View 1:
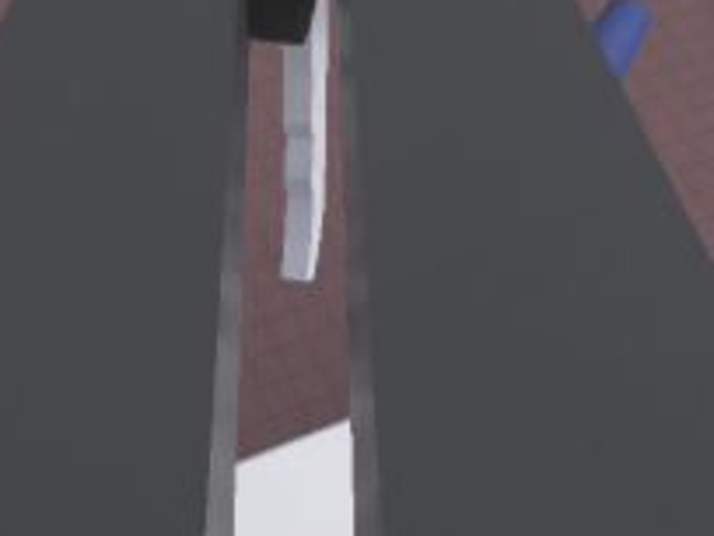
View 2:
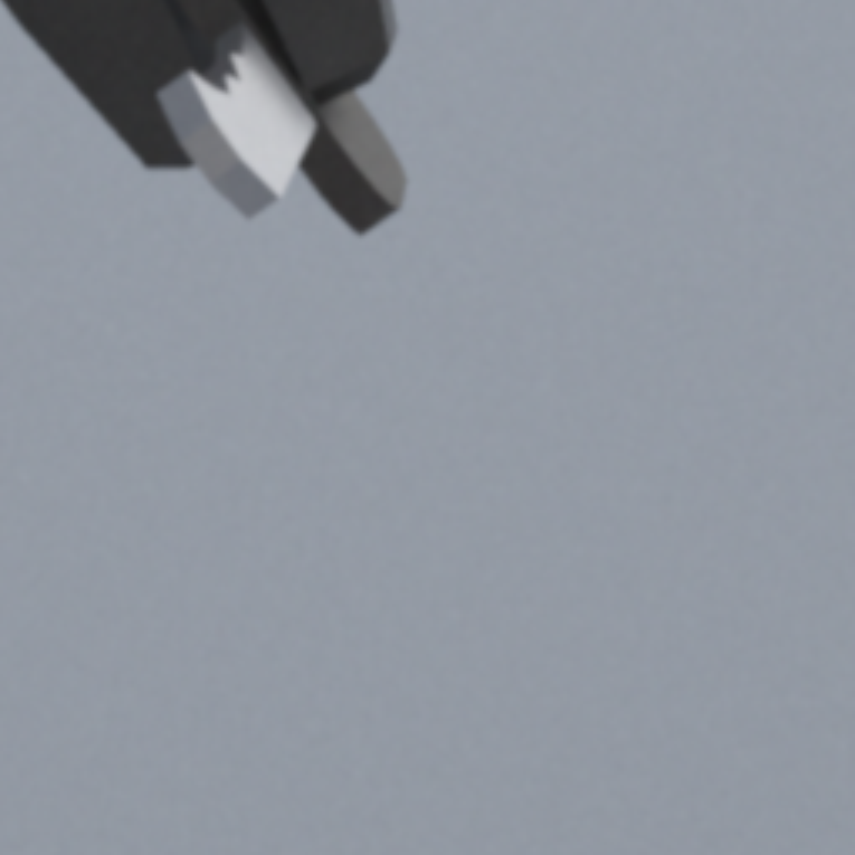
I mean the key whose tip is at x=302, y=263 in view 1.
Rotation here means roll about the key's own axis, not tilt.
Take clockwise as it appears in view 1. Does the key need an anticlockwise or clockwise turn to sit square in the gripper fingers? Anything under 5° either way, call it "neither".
anticlockwise

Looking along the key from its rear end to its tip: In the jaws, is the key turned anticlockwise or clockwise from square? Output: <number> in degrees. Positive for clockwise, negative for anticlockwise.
10
